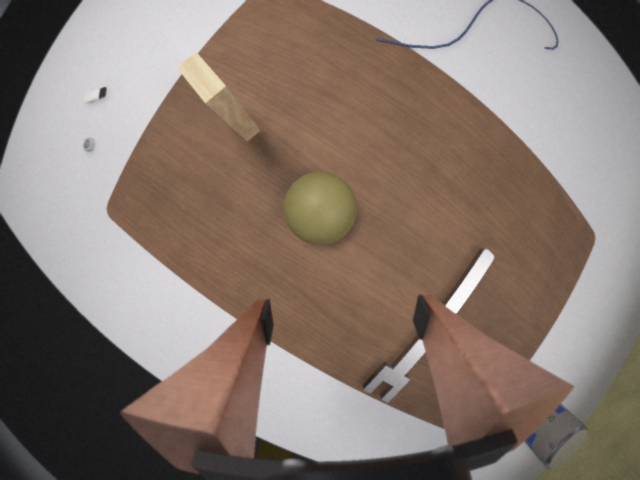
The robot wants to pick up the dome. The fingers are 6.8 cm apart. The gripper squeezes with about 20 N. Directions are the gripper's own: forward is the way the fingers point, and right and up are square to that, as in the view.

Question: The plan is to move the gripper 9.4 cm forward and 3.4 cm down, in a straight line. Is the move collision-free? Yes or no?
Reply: Yes
